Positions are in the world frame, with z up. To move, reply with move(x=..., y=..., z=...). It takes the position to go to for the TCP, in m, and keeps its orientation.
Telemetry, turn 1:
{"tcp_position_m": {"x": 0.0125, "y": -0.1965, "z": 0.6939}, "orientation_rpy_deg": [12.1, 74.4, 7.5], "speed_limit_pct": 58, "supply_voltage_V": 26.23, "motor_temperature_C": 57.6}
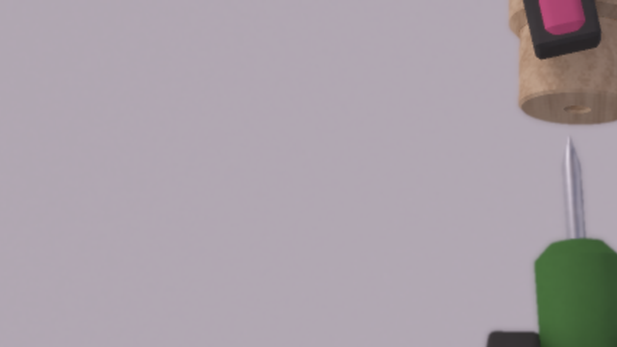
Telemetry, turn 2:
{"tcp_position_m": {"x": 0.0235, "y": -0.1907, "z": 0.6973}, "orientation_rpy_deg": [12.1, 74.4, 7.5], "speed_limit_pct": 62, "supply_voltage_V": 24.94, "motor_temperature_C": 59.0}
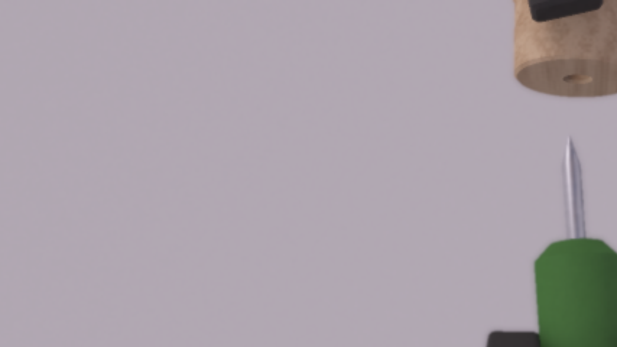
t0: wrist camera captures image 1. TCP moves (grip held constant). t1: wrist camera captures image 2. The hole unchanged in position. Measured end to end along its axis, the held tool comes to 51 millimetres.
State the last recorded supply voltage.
24.94 V
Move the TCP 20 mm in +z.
move(x=0.0235, y=-0.1907, z=0.7173)
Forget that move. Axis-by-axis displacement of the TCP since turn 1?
{"x": 0.0110, "y": 0.0058, "z": 0.0034}
